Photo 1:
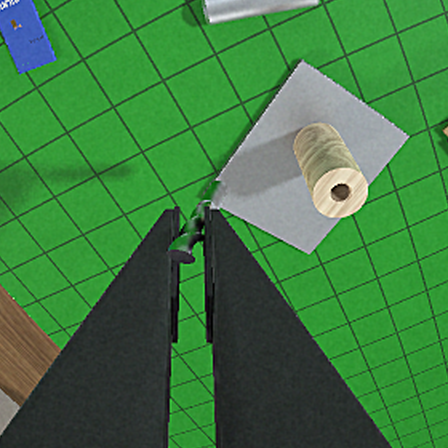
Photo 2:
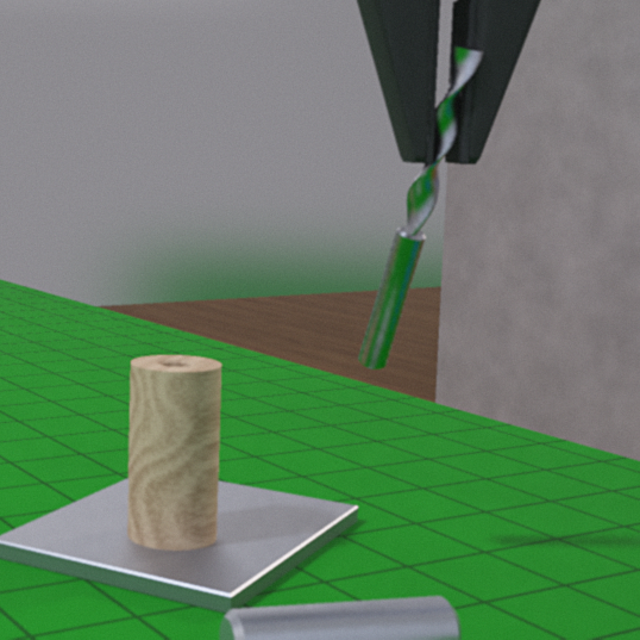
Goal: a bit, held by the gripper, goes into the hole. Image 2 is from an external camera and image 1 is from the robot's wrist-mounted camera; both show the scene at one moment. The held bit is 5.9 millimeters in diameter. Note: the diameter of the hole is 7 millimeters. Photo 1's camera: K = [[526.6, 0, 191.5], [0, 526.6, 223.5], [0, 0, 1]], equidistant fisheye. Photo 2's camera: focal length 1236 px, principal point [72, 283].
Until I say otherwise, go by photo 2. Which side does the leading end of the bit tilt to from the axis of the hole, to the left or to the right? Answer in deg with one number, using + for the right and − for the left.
-11
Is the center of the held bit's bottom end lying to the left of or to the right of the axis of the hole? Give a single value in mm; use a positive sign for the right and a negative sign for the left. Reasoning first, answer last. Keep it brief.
Leading end at [371, 363], hole at [176, 363]
Gap along the axis ≈ 1.0 mm
Pushed straight in, it lands at [371, 368]
Its miss has a component of 195.2 px to the right
Scale that way ≈ 4.77 px/mm
Offset = 195.2 / 4.77 = 40.9 mm
=> 40.9
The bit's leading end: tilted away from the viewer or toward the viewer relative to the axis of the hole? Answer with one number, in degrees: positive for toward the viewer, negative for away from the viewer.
-17
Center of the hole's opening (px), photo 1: [340, 193]
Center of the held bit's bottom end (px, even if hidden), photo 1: [218, 189]
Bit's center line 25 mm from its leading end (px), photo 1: [208, 206]
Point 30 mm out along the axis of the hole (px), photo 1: [364, 246]
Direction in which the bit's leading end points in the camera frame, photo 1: [0.16, -0.26, 0.95]
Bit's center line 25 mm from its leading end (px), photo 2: [403, 257]
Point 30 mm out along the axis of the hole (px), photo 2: [179, 222]
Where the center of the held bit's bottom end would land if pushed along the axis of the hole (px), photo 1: [218, 187]
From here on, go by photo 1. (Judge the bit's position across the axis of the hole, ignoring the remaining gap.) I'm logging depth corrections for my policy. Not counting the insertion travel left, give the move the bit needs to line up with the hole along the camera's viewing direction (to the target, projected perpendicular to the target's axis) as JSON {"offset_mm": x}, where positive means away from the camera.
{"offset_mm": 15.1}
